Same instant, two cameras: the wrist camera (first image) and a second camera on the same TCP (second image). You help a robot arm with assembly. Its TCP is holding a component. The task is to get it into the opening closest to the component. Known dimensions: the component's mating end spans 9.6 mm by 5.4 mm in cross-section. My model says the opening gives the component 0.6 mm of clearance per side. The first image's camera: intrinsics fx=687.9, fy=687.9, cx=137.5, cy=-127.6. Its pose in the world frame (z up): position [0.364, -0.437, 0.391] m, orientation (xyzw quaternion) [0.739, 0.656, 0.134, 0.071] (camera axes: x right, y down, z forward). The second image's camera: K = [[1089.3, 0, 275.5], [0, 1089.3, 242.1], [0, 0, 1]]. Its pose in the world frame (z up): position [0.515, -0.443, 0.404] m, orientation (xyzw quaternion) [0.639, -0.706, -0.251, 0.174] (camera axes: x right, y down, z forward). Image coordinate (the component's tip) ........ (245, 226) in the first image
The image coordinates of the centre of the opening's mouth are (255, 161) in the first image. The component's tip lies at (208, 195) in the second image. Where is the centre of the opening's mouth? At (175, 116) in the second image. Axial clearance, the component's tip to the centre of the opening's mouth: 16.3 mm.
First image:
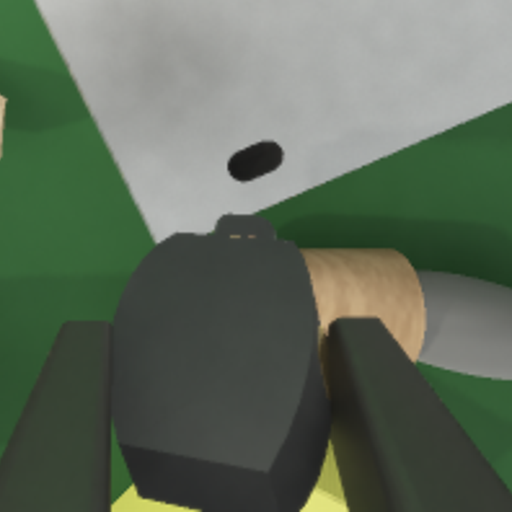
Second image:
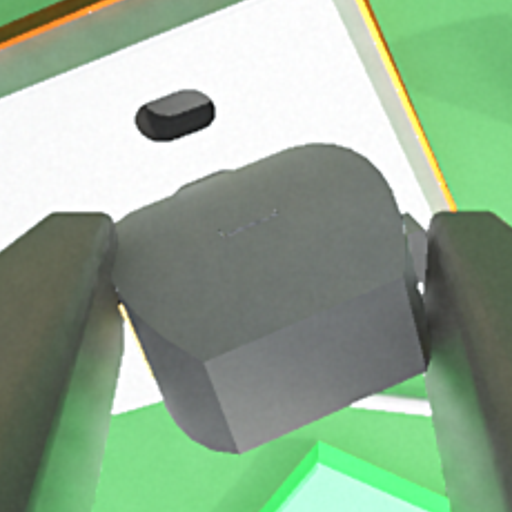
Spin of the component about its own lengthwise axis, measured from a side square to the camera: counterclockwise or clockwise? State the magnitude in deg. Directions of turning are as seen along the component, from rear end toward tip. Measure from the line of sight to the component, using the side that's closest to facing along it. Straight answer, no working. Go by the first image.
18° counterclockwise
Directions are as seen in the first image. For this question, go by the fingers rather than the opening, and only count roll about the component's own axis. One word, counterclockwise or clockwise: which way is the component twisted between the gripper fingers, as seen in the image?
counterclockwise
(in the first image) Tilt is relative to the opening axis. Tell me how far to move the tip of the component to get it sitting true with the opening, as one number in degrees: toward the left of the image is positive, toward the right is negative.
23°
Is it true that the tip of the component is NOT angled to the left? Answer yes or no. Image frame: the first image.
yes
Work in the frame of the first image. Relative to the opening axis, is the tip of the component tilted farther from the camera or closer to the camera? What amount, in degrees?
6° closer
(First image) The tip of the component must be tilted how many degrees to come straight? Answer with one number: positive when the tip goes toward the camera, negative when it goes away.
-6°
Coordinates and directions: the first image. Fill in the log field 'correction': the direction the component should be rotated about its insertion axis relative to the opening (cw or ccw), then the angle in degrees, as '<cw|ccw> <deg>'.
ccw 11
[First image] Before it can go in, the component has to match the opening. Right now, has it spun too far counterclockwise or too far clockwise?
clockwise
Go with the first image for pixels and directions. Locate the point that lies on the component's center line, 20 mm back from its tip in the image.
(223, 351)
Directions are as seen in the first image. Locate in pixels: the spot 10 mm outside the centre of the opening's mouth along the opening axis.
(269, 196)
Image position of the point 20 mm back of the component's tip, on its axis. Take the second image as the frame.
(263, 280)
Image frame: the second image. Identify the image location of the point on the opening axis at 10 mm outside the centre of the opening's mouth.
(166, 165)
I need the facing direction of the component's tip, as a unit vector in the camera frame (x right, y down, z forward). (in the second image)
[-0.31, -0.44, 0.84]
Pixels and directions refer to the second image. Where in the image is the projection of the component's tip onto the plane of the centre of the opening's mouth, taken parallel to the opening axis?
(219, 112)
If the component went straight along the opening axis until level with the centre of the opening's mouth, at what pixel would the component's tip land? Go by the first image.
(226, 165)
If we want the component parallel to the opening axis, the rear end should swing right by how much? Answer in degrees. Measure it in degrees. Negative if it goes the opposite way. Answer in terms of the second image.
-17
